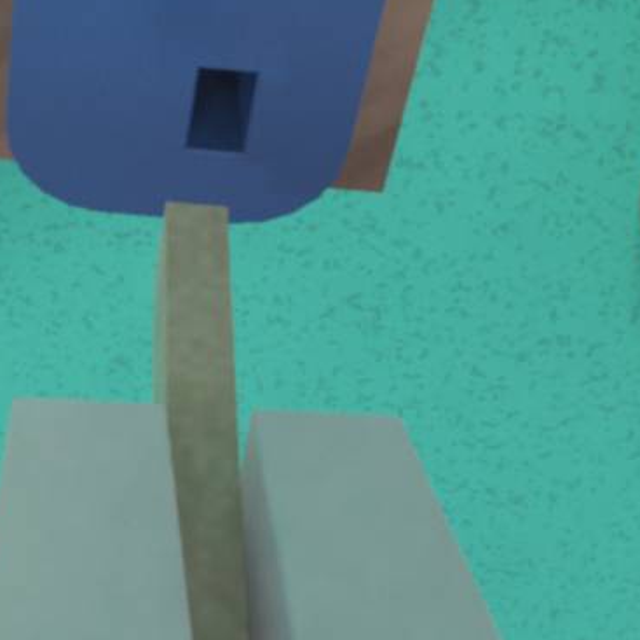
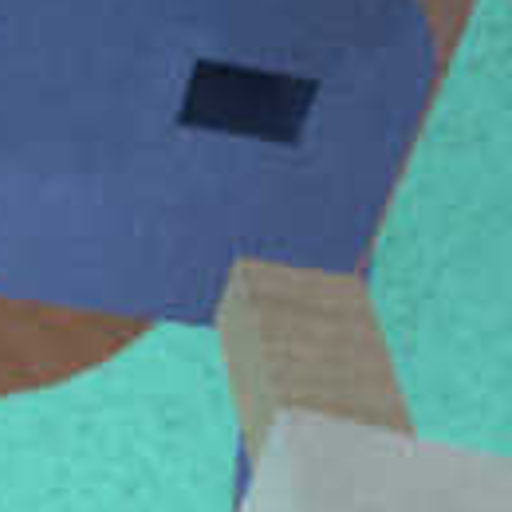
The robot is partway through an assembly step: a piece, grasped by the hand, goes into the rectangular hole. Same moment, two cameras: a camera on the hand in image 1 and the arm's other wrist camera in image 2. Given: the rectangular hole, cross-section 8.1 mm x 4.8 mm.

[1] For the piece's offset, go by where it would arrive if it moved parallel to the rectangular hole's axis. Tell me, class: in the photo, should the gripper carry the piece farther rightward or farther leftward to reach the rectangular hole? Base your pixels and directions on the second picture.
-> It should carry it farther rightward.

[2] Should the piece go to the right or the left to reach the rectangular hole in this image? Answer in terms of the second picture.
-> The right

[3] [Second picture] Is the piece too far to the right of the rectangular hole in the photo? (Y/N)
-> N

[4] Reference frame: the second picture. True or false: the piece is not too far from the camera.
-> False
